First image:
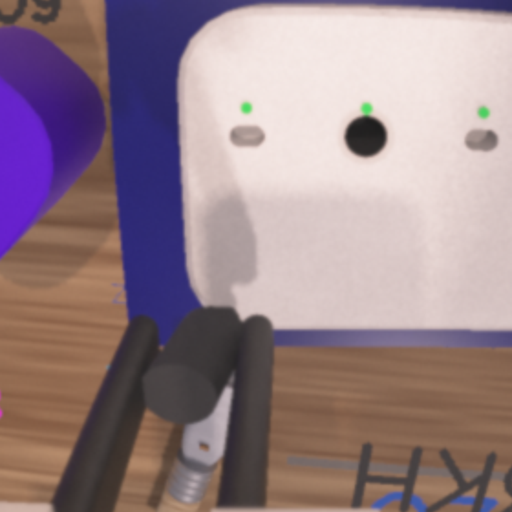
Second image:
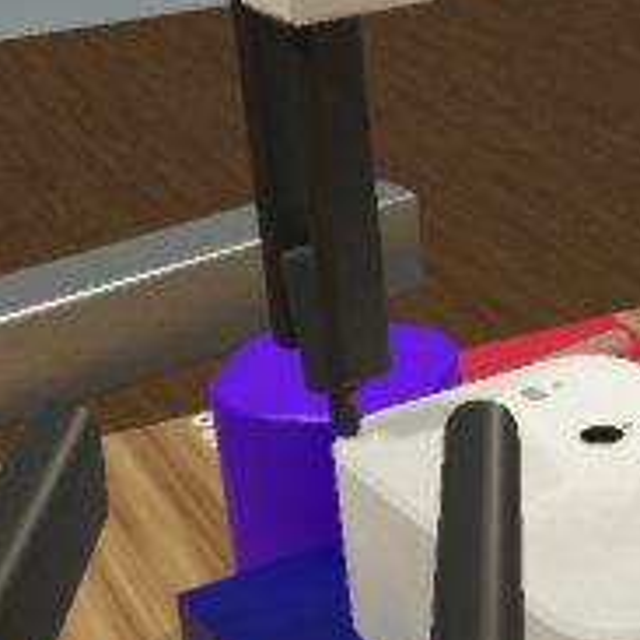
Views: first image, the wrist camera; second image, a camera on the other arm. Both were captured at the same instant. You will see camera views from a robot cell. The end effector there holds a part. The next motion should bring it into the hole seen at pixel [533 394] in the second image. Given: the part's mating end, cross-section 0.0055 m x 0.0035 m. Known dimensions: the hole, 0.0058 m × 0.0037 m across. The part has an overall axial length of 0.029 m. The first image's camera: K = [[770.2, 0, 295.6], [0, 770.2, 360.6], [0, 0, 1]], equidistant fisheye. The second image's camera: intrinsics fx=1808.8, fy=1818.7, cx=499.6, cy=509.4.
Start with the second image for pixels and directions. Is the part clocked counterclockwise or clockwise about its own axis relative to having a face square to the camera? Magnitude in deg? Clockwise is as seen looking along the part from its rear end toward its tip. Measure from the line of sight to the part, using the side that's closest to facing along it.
Can't tell exactly from this view: somewhere between 2° clockwise and 43° counterclockwise. A closer look or another angle would help.
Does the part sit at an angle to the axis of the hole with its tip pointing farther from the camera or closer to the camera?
Closer
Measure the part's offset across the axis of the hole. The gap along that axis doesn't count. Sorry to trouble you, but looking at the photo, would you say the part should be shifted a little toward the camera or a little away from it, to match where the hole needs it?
away
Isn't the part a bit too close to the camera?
Yes
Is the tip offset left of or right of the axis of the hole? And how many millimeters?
29 mm left
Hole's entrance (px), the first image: (247, 136)
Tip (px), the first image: (226, 312)
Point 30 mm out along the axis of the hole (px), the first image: (232, 182)
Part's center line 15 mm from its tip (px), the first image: (203, 351)
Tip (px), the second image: (348, 435)
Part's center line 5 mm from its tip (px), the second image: (342, 403)
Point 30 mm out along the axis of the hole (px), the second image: (524, 210)
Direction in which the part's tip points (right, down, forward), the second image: [0.14, 0.93, 0.34]
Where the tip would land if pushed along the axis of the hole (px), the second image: (348, 437)
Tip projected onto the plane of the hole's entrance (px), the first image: (226, 311)
